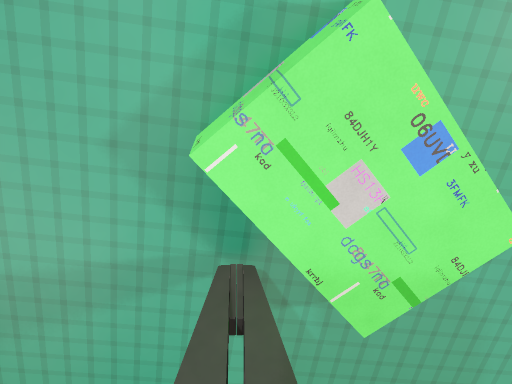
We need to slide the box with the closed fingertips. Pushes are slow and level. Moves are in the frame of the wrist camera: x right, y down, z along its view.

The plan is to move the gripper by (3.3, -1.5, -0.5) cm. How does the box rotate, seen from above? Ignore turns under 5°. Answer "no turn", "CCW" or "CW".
CCW
